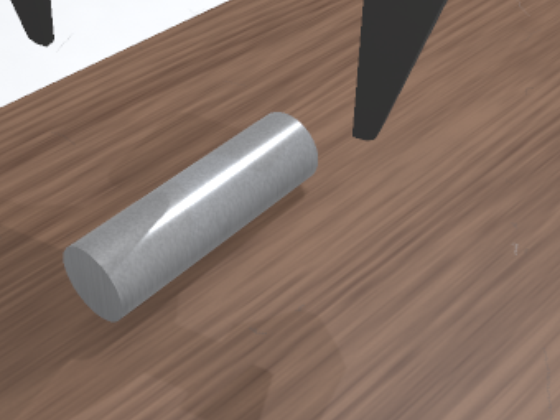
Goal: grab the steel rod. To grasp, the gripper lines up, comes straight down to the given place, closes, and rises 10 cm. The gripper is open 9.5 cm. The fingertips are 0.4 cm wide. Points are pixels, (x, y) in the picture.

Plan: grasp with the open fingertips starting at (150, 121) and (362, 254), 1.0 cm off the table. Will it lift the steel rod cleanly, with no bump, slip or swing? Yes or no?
Yes
